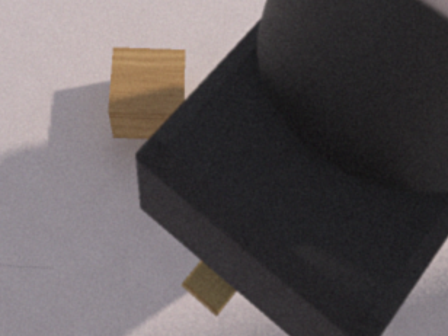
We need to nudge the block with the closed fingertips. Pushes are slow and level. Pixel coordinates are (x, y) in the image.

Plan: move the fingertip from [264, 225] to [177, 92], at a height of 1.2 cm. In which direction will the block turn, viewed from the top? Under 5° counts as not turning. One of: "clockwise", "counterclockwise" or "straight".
counterclockwise
